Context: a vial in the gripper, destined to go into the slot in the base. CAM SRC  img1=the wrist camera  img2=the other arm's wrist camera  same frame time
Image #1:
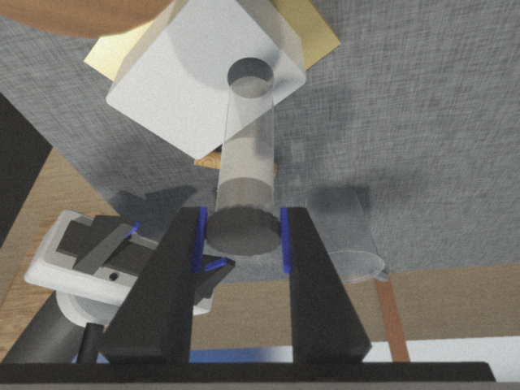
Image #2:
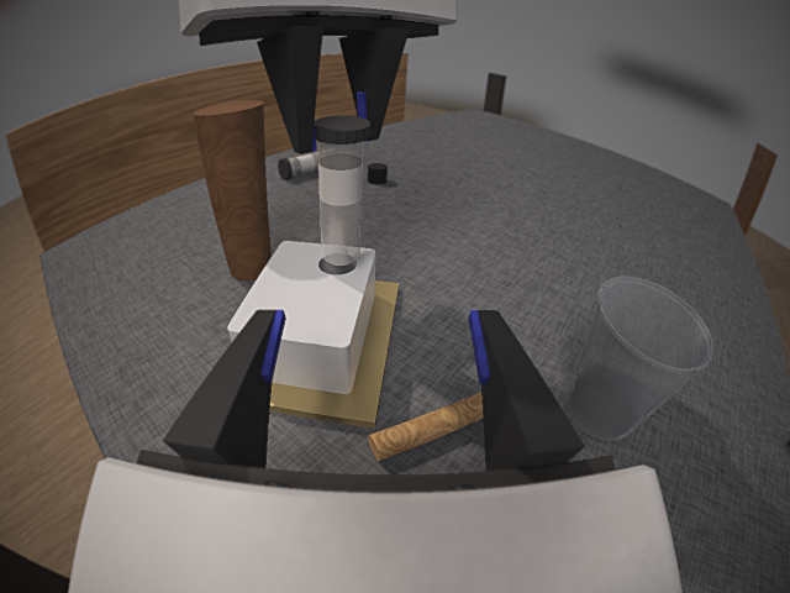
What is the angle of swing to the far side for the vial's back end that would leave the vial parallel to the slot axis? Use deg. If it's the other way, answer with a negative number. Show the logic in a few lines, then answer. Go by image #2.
If it were straight, the vial would be seen about 57° from end-on
It's seen about 54° from end-on
Its back end leans 57 - 54 = 3° to the near side, so its tip points to the far side
=> 3
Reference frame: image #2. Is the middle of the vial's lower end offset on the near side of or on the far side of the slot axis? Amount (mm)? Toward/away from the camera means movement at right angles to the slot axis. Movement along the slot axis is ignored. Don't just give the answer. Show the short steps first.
Image #2: tip at (340, 255), slot at (337, 263)
Image #1: tip at (251, 93), slot at (250, 79)
Let g be the gap along the axis, d the offset away from image #2's camera, and s the offset to the right in image #2
s ≈ 1.7 mm
In image #2 it looks 4.4 mm out along the axis: 0.83 g + 0.56 d = 4.4
In image #1 it looks 6.1 mm out along the axis: 0.56 g - 0.71 d + 0.42 s = 6.1
Solving: g = 6.8 mm, d = -2.2 mm
=> near side, 2.2 mm
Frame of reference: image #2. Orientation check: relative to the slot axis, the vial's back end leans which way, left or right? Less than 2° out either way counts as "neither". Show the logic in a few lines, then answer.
Tip at (340, 255)
50 mm back along its center line: (340, 166)
If it were straight, that would be at (339, 163)
The difference has a component of 1.7 px right
At about 2.2 px/mm, that's 1.7 / 2.2 = 0.8 mm
Its back end leans asin(0.8 / 50) = 1° that way, so its tip points left
=> neither
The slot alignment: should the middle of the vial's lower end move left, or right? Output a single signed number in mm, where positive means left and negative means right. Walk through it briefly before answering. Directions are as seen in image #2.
Tip at (340, 255), slot at (337, 263)
Gap along the axis ≈ 6.8 mm
Pushed straight in, it lands at (341, 265)
Its miss has a component of 3.2 px right
Scale that way ≈ 1.86 px/mm
Offset = 3.2 / 1.86 = 1.7 mm
=> 1.7
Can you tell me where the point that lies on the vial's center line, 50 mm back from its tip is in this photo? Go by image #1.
(246, 188)
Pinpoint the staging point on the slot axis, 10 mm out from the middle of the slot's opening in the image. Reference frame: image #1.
(250, 93)
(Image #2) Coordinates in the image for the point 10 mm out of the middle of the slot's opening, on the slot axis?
(337, 247)
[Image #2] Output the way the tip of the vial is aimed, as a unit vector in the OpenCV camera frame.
[-0.08, 0.74, 0.67]
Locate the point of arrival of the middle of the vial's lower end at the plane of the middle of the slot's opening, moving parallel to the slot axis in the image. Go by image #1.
(251, 84)
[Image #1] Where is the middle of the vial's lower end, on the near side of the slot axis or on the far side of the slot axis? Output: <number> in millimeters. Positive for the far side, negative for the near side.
2.8
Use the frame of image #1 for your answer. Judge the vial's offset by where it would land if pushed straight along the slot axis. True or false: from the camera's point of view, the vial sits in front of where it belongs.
False
